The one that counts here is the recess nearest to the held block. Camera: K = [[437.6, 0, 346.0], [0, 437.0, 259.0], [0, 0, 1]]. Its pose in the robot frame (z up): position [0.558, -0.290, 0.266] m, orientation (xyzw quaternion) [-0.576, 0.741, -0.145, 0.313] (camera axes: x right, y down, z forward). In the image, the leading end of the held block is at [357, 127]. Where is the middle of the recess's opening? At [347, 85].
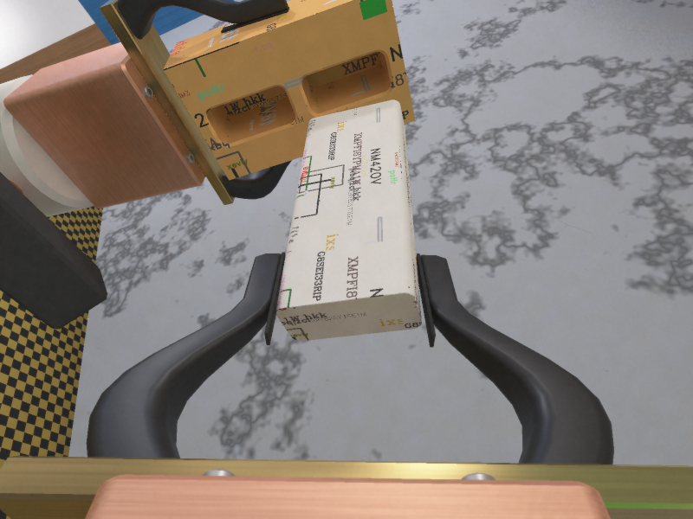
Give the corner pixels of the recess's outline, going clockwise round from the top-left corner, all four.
[299, 79], [383, 50], [392, 90], [313, 116]

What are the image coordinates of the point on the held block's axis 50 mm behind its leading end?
[352, 224]

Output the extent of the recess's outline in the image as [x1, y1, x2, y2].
[299, 50, 392, 116]

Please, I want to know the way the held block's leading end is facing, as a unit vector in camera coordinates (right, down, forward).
[0.04, -0.76, 0.65]

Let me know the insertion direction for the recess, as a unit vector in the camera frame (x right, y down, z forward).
[-0.11, -0.69, 0.71]

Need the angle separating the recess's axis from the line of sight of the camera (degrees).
23.3°

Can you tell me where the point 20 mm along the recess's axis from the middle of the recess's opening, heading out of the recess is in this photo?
[352, 106]

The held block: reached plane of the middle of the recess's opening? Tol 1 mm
no

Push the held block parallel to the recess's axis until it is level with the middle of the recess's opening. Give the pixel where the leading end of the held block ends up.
[347, 91]

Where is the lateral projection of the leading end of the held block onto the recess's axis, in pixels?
[356, 120]

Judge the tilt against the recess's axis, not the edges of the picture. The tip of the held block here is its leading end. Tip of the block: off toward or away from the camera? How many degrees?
Toward, 2.6°

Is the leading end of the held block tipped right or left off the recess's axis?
right

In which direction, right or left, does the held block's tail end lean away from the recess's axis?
left

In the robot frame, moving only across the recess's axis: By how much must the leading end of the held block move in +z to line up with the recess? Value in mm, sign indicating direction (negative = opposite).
3

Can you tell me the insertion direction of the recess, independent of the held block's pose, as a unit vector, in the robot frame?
[0.99, 0.00, -0.11]

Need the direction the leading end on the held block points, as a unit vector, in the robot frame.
[0.98, -0.16, -0.08]

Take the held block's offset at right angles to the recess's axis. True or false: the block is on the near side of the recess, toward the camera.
False

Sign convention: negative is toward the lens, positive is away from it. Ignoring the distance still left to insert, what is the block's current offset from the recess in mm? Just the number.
3

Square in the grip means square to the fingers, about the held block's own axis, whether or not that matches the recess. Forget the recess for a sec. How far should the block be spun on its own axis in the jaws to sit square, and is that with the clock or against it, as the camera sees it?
15.4 degrees with the clock

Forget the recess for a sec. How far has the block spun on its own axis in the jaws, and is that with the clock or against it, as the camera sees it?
15.4 degrees against the clock

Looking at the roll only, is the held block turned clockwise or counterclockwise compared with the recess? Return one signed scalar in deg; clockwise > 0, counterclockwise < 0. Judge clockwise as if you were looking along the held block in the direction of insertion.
0.9

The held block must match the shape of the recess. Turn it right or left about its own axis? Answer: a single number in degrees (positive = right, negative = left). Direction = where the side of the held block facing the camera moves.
-0.9

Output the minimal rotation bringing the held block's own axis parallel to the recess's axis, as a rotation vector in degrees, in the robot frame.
[1, 2, 9]
